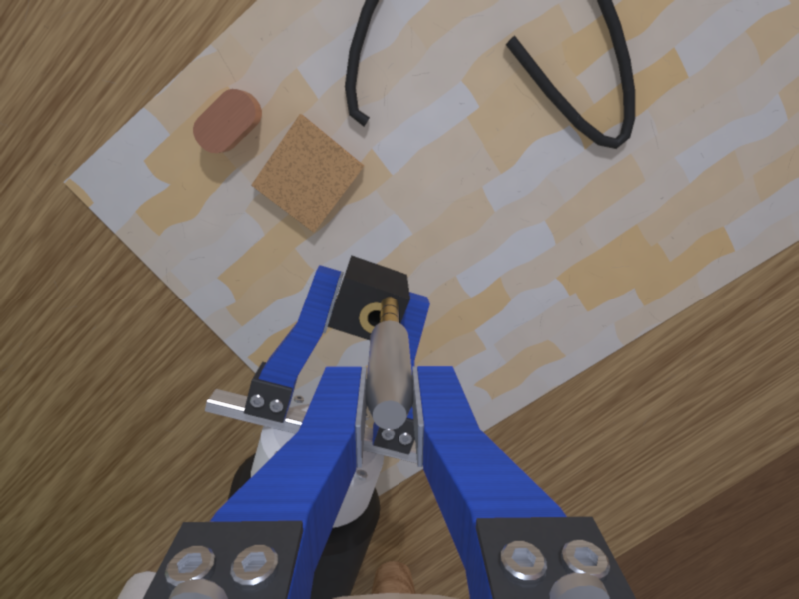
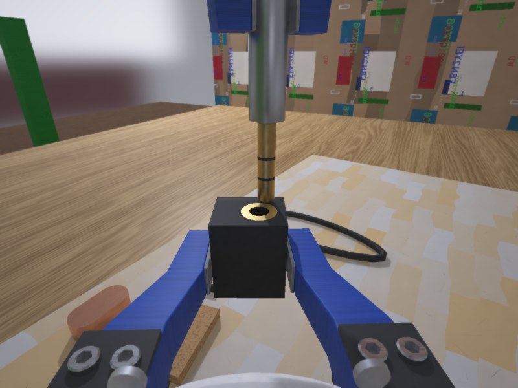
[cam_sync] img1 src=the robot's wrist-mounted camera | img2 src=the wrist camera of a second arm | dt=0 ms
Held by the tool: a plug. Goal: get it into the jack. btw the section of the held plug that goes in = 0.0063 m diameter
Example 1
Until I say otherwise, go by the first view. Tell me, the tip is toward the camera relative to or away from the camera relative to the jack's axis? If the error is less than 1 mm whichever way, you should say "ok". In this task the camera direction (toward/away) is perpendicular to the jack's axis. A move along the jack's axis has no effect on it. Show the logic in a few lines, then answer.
The first view: tip at (389, 303), jack at (376, 318)
The second view: tip at (265, 200), jack at (259, 211)
Let g be the gap along the axis, d the offset away from the first view's camera, and s the offset to the right in the first view
s ≈ 4.7 mm
In the first view it looks -5.9 mm out along the axis: 0.39 g + 0.92 d - 0.03 s = -5.9
In the second view it looks 4.2 mm out along the axis: 0.88 g - 0.45 d + 0.14 s = 4.2
Solving: g = 0.7 mm, d = -6.5 mm
=> toward
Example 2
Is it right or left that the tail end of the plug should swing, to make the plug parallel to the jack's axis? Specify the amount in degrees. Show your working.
Tip at (389, 303)
50 mm back along its center line: (389, 371)
If it were straight, that would be at (389, 371)
The difference has a component of 0.0 px right
At about 3.71 px/mm, that's 0.0 / 3.71 = 0.0 mm
Its tail end leans asin(0.0 / 50) = 0° that way
=> 0°
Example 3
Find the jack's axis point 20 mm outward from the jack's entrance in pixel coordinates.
(374, 342)
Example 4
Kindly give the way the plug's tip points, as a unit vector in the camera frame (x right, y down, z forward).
[-0.02, -0.35, 0.94]
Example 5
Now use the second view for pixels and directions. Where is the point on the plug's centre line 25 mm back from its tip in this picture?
(266, 134)
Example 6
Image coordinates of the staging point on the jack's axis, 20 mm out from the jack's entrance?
(259, 157)
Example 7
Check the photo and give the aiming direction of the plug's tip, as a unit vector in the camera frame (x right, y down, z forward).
[0.00, 0.91, 0.42]
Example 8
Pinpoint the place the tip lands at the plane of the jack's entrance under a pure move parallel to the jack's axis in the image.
(265, 201)
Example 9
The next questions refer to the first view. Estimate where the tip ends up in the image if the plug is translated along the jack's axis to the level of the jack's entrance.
(389, 303)
